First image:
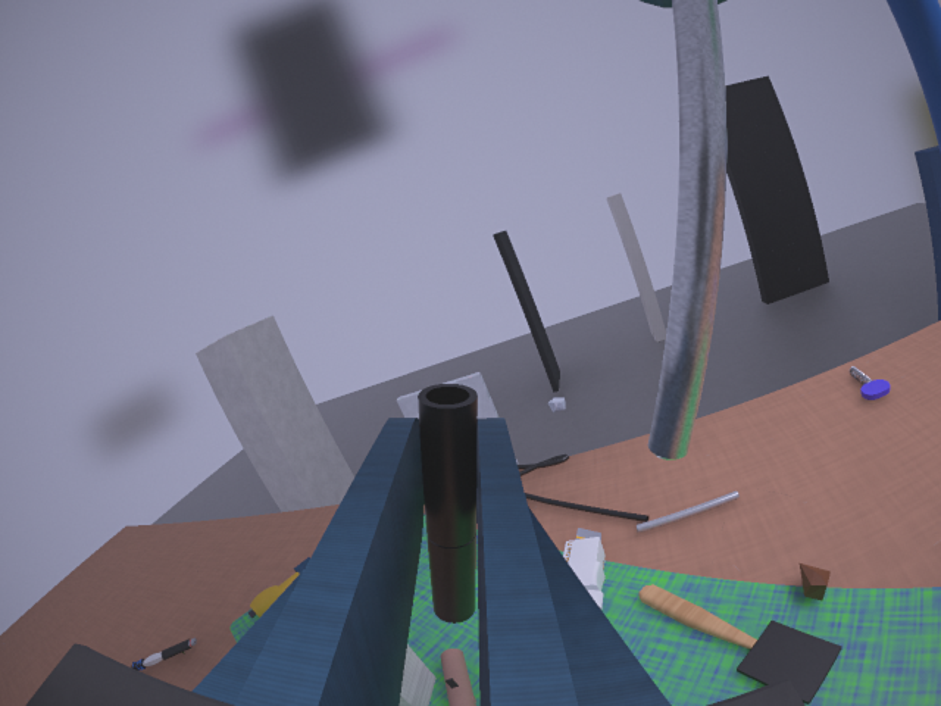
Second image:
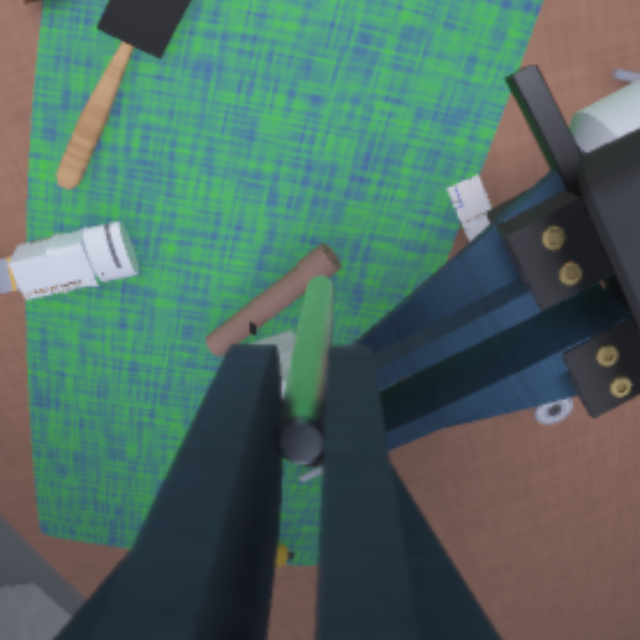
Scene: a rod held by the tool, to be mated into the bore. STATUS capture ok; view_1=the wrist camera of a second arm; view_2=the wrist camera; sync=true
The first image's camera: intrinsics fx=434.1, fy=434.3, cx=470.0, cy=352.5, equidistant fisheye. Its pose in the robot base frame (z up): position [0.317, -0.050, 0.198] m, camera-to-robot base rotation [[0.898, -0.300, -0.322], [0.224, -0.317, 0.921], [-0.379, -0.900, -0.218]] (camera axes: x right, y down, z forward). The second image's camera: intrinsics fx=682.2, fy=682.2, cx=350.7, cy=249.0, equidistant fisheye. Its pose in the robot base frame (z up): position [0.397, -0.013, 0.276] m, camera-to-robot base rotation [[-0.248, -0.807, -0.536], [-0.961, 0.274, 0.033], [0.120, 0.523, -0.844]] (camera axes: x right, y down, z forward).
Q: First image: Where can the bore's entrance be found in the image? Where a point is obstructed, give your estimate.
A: (447, 395)
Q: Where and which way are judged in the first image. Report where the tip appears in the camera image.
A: (667, 451)
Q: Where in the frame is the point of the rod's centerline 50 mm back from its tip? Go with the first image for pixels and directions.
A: (699, 49)
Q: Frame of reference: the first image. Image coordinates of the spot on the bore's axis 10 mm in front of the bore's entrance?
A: (446, 336)
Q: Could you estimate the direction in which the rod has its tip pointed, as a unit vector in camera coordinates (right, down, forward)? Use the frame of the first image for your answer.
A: [0.00, 0.95, 0.33]
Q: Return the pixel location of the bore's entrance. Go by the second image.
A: (311, 447)
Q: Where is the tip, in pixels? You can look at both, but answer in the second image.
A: (320, 288)
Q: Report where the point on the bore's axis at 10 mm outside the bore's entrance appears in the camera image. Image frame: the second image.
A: (309, 469)
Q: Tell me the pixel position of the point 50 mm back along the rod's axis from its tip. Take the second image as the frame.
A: (309, 375)
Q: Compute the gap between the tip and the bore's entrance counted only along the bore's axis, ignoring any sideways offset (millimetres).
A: 0.1 mm
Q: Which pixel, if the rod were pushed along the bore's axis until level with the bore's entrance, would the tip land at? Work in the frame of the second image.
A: (320, 288)
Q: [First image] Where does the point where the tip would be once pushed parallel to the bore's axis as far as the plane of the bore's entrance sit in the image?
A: (666, 452)
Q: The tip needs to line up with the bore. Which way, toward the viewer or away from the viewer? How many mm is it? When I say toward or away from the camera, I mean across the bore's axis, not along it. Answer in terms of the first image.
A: away, 12.9 mm
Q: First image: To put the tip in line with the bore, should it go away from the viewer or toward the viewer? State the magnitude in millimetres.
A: away, 12.9 mm
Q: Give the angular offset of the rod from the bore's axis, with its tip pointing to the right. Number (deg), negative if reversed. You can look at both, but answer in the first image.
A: 0
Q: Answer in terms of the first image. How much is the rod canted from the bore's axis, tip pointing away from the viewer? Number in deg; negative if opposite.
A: 0
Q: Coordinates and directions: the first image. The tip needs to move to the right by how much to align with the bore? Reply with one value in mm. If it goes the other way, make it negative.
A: -32.8
